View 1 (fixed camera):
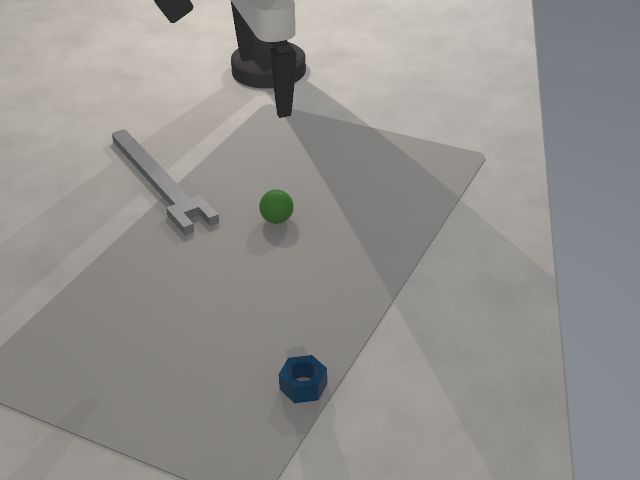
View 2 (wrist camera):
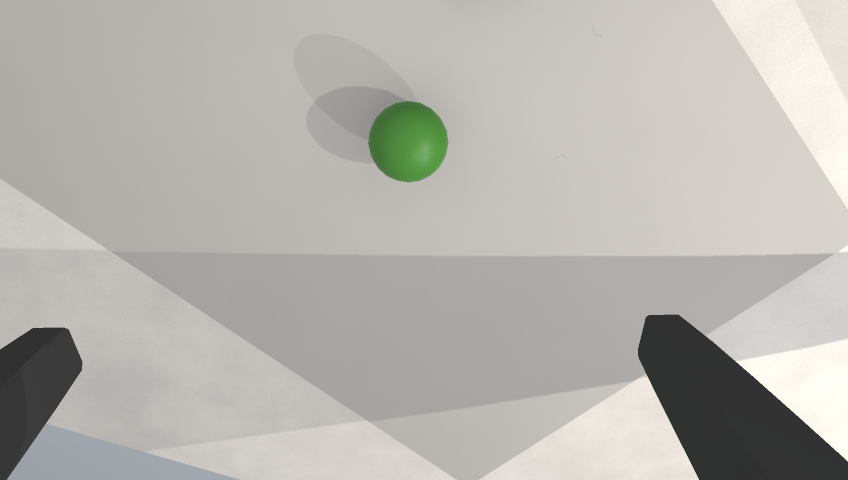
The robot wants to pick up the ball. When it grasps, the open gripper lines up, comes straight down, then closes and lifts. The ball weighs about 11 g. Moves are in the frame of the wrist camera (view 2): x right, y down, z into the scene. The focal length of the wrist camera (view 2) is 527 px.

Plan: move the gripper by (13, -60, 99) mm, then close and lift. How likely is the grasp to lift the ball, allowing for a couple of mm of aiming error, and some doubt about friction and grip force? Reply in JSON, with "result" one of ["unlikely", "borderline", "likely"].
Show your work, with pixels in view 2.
Open fingertips: (289, 129) and (566, 125)
Their height above the table: 32 mm
Way in: clear.
Between the pads: nothing. They close 1 mm short of it.
Answer: {"result": "unlikely"}
